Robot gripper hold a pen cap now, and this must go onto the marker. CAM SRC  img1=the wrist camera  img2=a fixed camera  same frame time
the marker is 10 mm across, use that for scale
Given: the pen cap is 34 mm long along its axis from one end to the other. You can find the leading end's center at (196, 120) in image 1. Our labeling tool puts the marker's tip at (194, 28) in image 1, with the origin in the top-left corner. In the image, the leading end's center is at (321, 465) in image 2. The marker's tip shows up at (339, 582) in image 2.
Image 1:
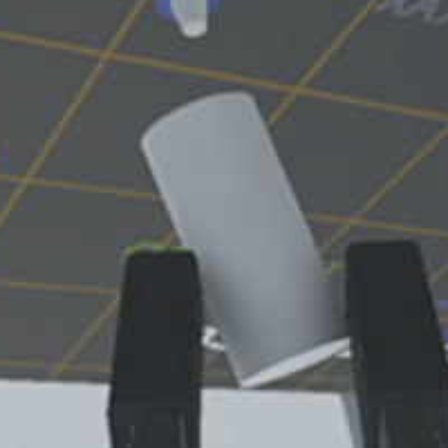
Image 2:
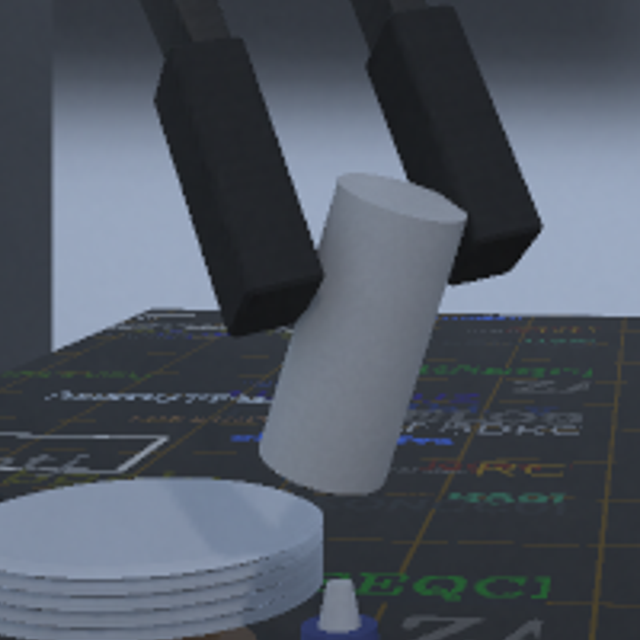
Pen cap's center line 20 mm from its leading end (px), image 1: (255, 261)
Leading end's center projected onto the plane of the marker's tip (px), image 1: (177, 33)
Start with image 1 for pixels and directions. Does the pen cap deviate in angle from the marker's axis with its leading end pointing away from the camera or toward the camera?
Toward
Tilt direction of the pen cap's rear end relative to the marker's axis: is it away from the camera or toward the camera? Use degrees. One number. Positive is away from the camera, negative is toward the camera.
16.8
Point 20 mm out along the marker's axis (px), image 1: (223, 152)
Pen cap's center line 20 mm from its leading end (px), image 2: (369, 308)
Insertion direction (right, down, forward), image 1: [-0.19, -0.88, 0.44]
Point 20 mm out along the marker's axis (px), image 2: (340, 414)
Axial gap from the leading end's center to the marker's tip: 14.3 mm
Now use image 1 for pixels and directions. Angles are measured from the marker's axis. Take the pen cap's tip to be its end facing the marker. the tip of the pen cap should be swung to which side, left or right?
right
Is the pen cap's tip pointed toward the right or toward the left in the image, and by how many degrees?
Toward the left, 9.6°
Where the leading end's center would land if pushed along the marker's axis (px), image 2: (321, 586)
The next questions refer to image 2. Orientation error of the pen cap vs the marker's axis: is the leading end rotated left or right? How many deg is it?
Left, 15.7°
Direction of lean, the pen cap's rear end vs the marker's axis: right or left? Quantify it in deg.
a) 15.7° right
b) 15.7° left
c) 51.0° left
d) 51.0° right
a
